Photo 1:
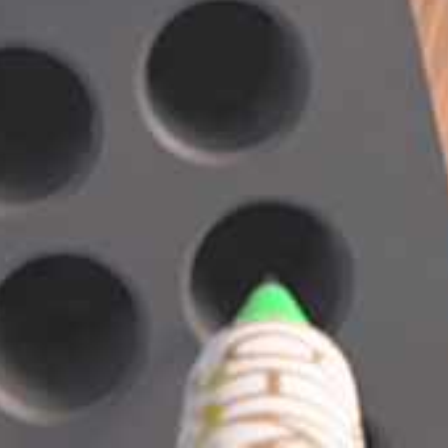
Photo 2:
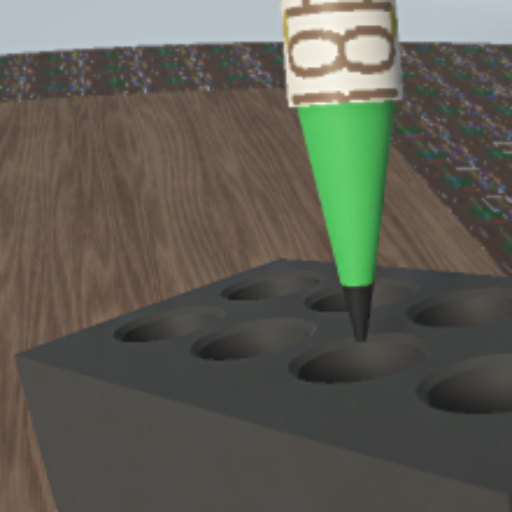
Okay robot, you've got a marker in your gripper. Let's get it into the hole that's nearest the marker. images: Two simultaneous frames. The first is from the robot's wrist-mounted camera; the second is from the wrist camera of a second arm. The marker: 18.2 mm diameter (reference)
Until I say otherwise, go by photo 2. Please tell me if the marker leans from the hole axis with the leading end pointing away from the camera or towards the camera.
towards
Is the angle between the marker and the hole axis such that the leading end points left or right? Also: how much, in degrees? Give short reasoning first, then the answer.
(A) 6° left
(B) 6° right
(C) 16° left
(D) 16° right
Leading end at (361, 340)
50 mm back along its center line: (340, 34)
If it were straight, that would be at (309, 37)
The difference has a component of 31.8 px right
At about 6.38 px/mm, that's 31.8 / 6.38 = 5.0 mm
Its rear end leans asin(5.0 / 50) = 6° that way, so its leading end points left
Answer: A
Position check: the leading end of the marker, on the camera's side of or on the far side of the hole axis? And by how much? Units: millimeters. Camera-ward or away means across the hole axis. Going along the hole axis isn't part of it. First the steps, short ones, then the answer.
Photo 2: leading end at (361, 340), hole at (360, 356)
Photo 1: leading end at (269, 282), hole at (268, 282)
Let g be the gap along the axis, d the offset away from photo 2's camera, and s the offset to the right in photo 2
s ≈ 0.6 mm
In photo 2 it looks 2.6 mm out along the axis: 0.95 g + 0.31 d = 2.6
In photo 1 it looks 0.2 mm across the axis (right is positive): -0.75 d - 0.66 s = 0.2
Solving: g = 3.0 mm, d = -0.8 mm
Answer: 0.8 mm to the camera's side
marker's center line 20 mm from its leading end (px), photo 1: (269, 336)
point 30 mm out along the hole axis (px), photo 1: (297, 366)
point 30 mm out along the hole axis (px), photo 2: (330, 180)
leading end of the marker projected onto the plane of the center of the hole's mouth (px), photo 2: (363, 357)
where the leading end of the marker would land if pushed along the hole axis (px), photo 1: (267, 275)
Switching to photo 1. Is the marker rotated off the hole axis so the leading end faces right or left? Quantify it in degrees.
6° right
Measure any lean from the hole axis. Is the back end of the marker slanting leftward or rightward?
It slants leftward.
